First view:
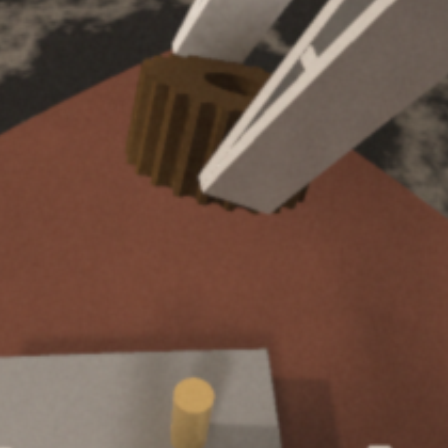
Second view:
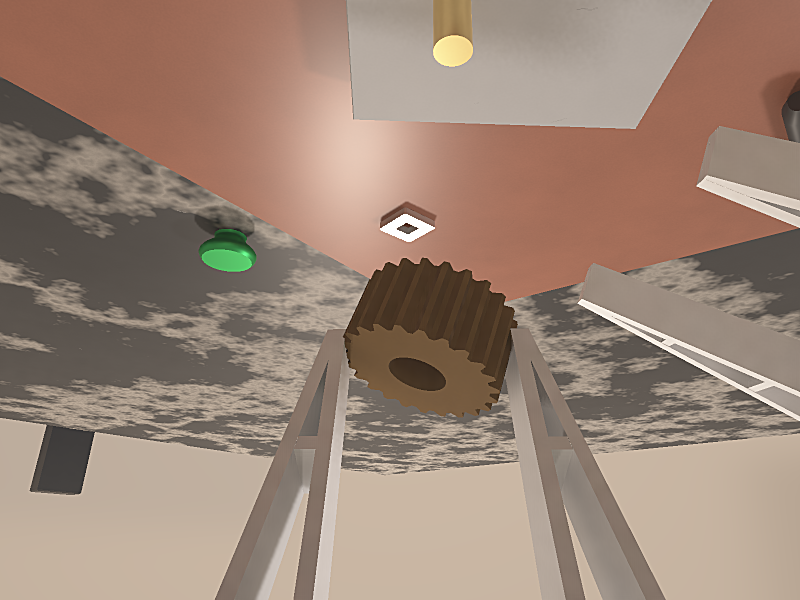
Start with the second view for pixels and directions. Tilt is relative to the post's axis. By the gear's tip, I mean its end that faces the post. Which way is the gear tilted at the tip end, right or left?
Right
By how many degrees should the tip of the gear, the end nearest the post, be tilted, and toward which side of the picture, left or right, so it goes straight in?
16° to the left
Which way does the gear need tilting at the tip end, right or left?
Left
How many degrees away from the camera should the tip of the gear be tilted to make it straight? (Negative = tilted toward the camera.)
-13°
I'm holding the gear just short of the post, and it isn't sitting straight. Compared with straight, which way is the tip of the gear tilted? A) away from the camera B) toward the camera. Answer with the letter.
A
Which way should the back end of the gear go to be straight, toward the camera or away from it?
Away from the camera, by 13°.
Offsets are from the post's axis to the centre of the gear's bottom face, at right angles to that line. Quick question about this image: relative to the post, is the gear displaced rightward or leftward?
It's displaced leftward.
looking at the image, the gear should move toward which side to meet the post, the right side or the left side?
the right side
